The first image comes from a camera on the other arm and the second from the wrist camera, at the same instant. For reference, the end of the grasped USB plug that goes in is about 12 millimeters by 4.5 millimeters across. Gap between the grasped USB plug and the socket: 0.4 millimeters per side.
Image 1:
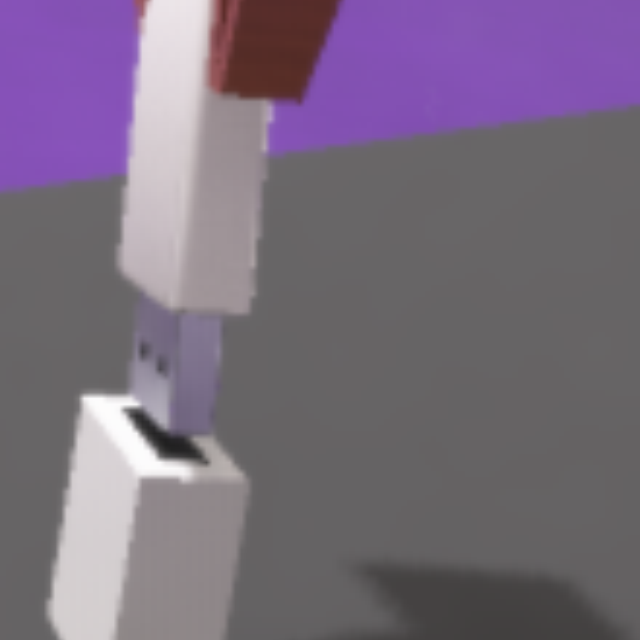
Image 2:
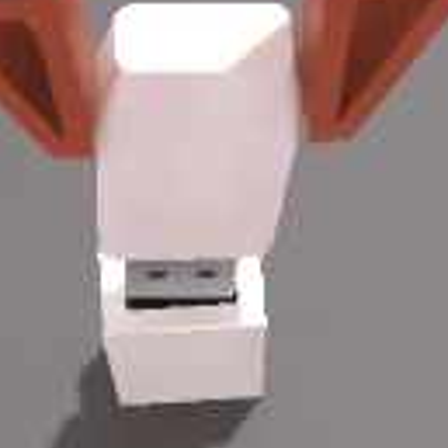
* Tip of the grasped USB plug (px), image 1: (169, 416)
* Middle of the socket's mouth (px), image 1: (164, 435)
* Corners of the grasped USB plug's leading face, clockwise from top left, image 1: (127, 396), (171, 399), (213, 437), (167, 435)
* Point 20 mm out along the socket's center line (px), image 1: (196, 236)
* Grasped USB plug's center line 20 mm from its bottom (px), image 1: (189, 212)
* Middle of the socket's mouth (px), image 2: (181, 285)
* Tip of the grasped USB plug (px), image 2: (178, 279)
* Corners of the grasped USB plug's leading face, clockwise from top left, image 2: (123, 262), (230, 261), (232, 297), (124, 298)
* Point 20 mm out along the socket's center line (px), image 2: (171, 200)
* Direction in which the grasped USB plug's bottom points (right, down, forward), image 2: [-0.04, 0.41, 0.91]
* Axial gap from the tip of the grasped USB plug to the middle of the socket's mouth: 2.0 mm
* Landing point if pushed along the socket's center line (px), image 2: (178, 287)
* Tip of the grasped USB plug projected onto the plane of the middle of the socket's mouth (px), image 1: (166, 436)

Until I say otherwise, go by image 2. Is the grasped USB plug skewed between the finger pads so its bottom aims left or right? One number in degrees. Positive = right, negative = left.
-5.6

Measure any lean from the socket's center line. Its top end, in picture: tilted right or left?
right

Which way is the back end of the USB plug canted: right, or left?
It's canted right.

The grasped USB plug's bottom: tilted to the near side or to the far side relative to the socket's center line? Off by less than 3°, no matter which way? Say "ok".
ok
